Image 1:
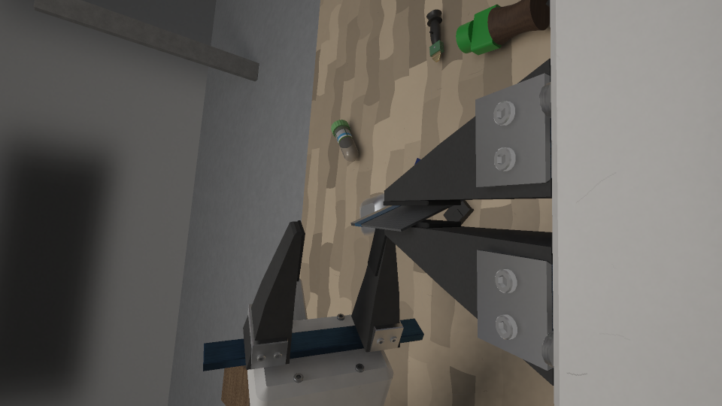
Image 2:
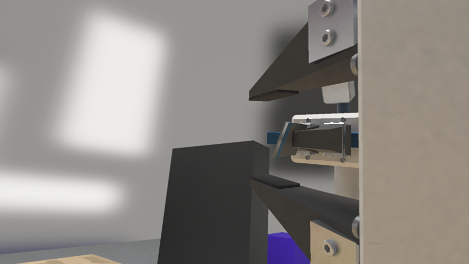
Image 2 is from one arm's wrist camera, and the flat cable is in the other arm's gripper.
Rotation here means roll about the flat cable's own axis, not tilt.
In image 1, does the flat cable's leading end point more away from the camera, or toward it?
Away

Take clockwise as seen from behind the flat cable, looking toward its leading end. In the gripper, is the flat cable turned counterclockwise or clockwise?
Counterclockwise
